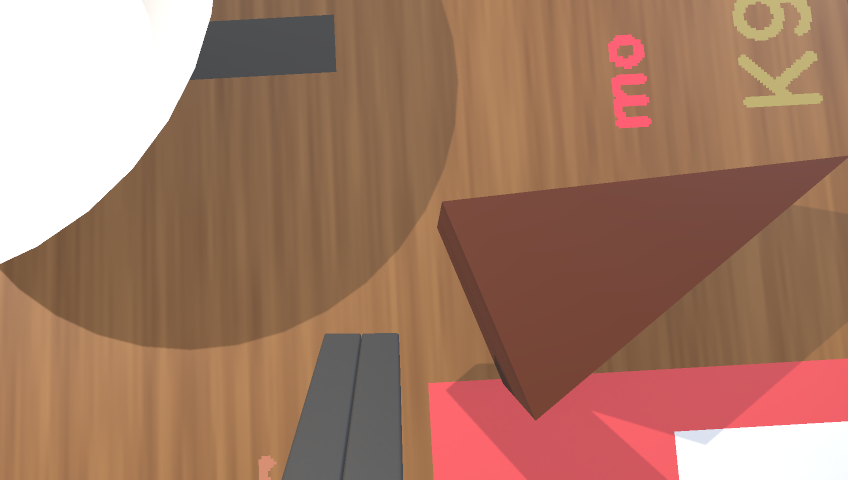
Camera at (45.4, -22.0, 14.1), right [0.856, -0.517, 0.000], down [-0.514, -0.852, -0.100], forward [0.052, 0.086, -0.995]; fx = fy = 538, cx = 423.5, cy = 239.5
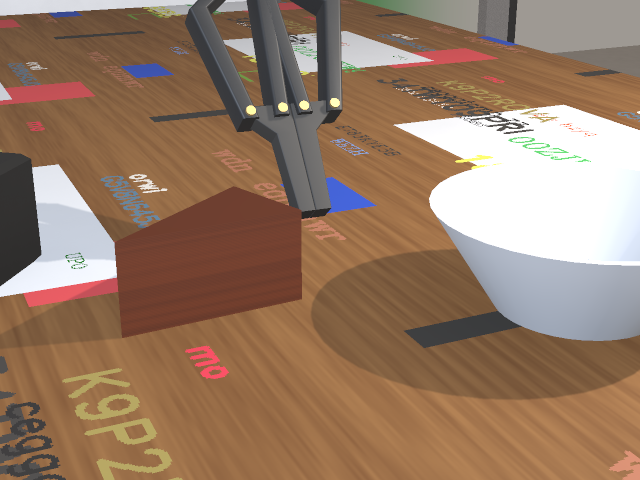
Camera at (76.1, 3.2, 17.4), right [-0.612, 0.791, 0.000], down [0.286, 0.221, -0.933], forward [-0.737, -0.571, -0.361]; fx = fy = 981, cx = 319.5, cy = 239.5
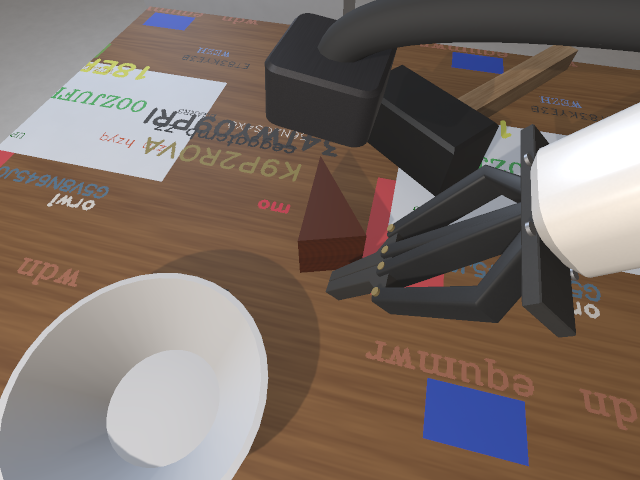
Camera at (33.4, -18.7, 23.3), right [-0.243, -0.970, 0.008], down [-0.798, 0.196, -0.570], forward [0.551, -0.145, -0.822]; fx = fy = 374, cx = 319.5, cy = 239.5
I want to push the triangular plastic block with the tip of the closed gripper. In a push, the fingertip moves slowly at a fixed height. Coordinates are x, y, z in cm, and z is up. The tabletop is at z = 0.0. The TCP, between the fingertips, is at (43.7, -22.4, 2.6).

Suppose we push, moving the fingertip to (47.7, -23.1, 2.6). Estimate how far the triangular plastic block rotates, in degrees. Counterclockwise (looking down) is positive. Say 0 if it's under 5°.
0
